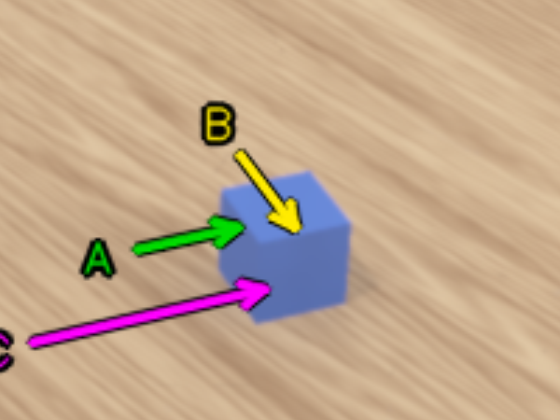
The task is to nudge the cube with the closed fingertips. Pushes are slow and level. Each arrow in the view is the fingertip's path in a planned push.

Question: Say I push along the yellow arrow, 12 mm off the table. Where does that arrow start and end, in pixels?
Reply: From [240, 154] to [295, 227]

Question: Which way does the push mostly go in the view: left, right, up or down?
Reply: down

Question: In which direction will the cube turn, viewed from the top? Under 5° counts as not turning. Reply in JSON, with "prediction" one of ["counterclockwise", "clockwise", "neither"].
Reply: {"prediction": "clockwise"}
